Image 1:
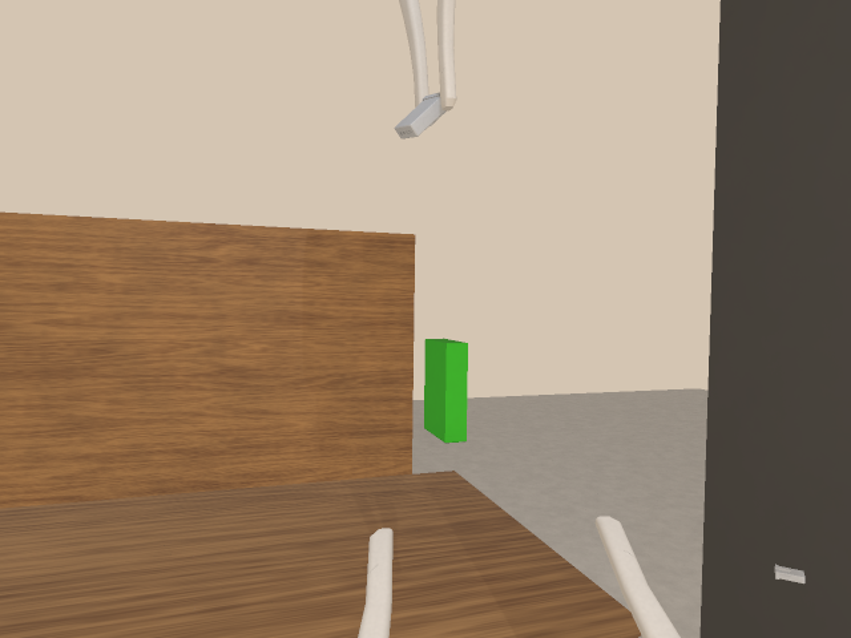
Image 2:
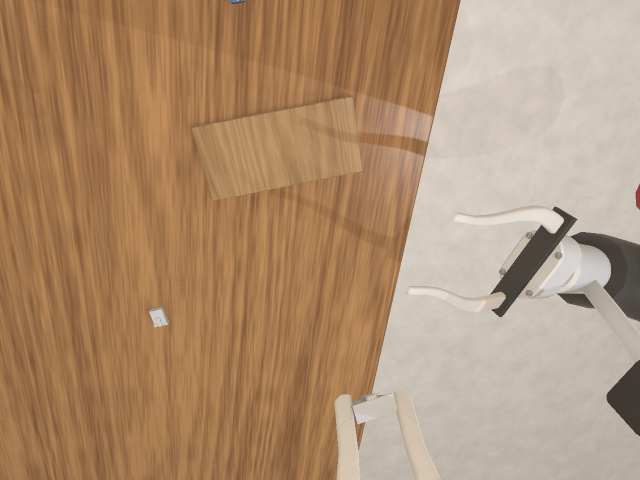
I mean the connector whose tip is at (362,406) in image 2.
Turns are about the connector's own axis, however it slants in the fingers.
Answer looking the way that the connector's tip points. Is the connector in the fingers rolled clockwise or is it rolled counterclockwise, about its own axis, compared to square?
counterclockwise

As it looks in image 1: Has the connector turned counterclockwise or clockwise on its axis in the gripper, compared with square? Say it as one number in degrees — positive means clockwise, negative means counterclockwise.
13

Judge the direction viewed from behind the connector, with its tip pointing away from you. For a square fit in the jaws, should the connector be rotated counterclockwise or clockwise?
clockwise

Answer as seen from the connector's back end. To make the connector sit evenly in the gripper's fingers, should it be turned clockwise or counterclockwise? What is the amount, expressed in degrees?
13° clockwise
